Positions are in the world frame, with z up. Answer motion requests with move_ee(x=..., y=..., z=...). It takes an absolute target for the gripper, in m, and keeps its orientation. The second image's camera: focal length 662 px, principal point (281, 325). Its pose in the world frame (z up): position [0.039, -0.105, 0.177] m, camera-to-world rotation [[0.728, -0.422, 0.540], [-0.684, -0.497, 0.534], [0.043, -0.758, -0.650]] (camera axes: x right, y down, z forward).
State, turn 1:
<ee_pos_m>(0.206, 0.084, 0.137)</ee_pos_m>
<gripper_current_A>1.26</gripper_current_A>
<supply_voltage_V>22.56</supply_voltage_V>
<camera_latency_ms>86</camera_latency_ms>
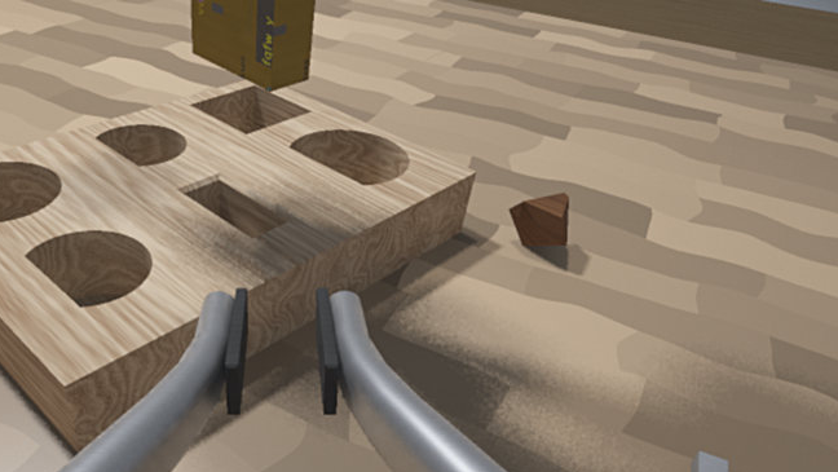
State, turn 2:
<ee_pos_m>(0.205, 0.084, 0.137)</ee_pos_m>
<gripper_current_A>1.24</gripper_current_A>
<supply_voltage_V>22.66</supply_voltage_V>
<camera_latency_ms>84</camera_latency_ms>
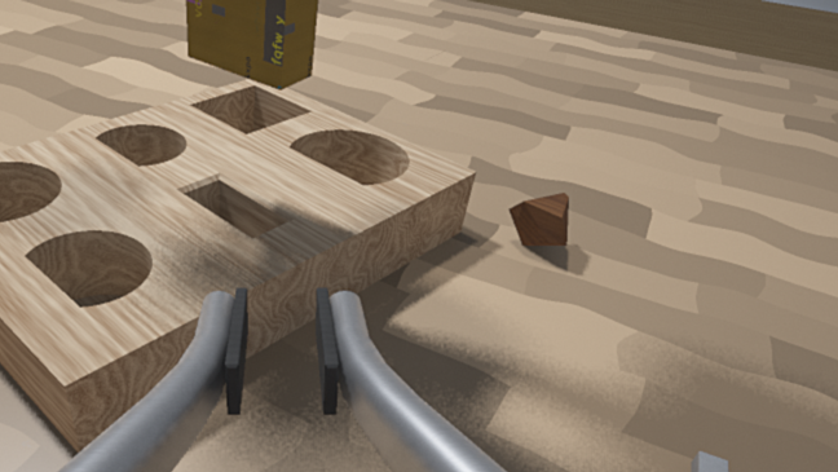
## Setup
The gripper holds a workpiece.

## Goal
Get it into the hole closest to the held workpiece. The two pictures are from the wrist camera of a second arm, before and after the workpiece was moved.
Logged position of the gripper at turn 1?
(0.206, 0.084, 0.137)

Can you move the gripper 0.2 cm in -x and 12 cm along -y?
move_ee(x=0.203, y=-0.036, z=0.137)
